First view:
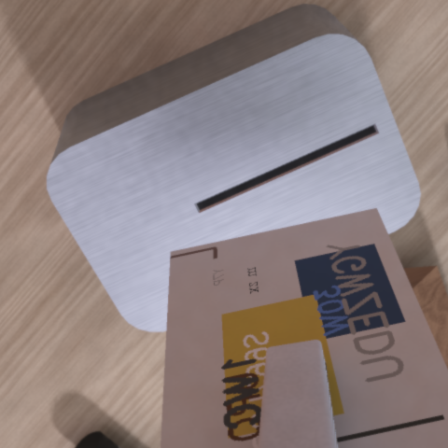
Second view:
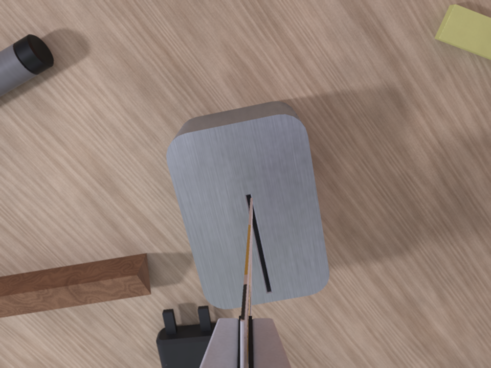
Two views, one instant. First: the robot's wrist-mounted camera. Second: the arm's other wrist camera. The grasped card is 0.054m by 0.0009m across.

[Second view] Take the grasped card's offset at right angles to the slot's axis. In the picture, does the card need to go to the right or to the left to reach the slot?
It needs to go to the right.
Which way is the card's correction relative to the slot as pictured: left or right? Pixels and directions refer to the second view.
Right
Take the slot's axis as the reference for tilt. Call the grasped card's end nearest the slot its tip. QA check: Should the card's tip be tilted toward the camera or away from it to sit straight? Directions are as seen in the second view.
The tip should be tilted 3° toward the camera.
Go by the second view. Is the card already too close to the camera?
Yes
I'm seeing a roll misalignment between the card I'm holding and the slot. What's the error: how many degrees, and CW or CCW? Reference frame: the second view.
12° CW
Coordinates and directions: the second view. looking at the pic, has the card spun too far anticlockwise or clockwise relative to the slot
clockwise
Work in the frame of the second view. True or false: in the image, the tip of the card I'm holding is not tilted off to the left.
True
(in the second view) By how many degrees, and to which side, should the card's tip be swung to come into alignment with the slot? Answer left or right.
2 degrees, left
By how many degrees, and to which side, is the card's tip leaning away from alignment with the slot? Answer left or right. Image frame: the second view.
2 degrees, right
